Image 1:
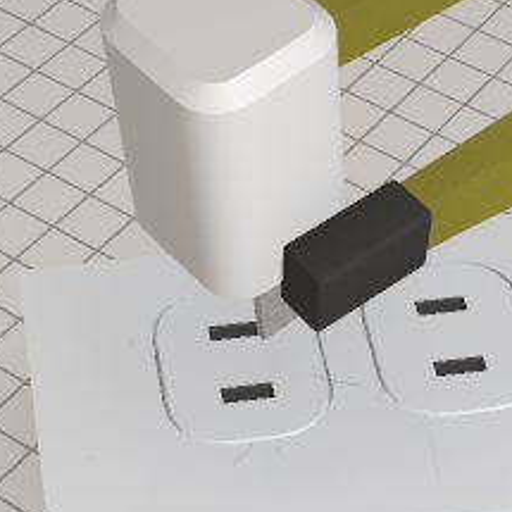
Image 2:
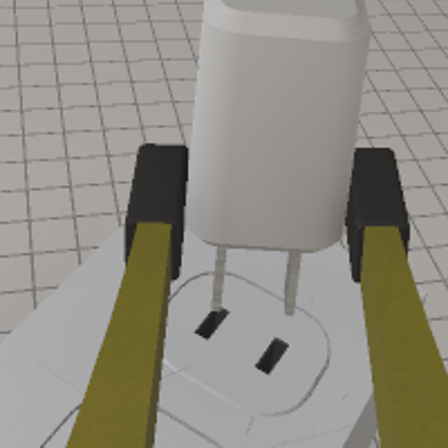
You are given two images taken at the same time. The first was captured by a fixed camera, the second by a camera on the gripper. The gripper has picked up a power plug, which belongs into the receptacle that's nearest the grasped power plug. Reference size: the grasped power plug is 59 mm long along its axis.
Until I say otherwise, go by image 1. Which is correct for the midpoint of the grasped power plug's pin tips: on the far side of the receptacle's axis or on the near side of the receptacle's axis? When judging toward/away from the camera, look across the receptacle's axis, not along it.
Far side
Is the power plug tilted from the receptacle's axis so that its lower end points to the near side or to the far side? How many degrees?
Far side, 6°
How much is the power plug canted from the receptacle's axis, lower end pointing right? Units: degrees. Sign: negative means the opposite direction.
4
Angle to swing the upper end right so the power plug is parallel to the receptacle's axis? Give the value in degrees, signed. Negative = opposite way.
4
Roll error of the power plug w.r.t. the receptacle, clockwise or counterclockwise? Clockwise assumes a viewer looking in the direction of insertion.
Counterclockwise
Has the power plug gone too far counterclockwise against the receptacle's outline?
Yes
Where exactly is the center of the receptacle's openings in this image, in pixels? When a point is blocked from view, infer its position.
x=240, y=361
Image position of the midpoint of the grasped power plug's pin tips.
x=250, y=301
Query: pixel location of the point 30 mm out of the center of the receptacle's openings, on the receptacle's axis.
x=239, y=218
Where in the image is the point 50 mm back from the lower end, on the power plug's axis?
x=221, y=62
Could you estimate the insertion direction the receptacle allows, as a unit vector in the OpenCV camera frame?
[-0.01, 0.68, 0.73]
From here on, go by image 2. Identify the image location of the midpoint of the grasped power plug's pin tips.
x=252, y=302
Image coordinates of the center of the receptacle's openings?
x=241, y=338
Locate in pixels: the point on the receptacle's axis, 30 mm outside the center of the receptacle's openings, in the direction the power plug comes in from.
x=264, y=208
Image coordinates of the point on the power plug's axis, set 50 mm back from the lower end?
x=282, y=42
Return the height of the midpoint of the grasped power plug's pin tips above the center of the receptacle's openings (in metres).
0.0111 m
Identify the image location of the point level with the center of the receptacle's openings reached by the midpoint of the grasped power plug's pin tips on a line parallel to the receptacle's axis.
x=244, y=349
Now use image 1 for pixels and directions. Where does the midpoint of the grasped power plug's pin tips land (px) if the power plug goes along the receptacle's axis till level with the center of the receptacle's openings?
x=250, y=352
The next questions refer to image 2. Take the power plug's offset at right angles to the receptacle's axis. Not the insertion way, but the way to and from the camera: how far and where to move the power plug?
2.2 mm farther from the camera
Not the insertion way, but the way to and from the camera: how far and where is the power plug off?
2.2 mm too close to the camera
